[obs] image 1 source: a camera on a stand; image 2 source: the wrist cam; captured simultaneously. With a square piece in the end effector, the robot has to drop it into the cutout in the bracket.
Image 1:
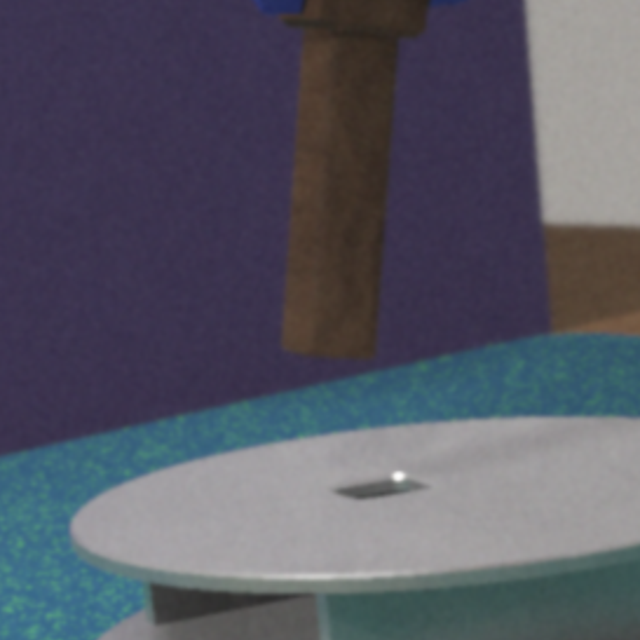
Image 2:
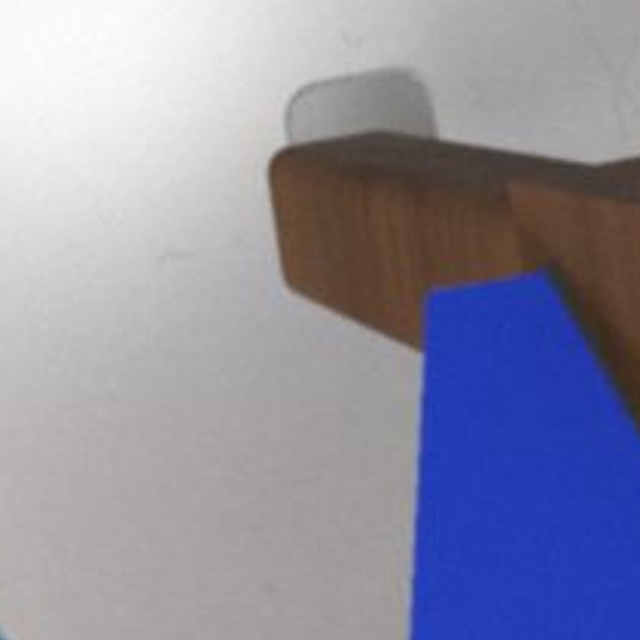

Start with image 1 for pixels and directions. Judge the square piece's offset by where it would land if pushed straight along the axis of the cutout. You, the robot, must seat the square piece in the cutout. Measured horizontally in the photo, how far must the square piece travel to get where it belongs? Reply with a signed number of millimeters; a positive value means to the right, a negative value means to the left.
+5 mm
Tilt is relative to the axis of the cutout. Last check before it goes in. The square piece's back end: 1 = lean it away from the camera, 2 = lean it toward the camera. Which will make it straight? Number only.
2
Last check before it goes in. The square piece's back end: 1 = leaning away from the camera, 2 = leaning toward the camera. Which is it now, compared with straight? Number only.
1
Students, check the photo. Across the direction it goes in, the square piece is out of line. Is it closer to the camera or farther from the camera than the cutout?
Closer
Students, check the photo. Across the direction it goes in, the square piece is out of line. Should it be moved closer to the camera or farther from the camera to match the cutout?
Farther
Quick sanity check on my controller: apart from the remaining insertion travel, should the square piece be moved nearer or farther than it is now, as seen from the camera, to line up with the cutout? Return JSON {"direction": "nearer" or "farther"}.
{"direction": "farther"}
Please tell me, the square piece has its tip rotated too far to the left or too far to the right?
Too far to the left.
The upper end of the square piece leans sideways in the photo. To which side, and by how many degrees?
Right, 9.4°
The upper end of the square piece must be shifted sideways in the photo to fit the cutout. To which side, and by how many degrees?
Left, 9.4°
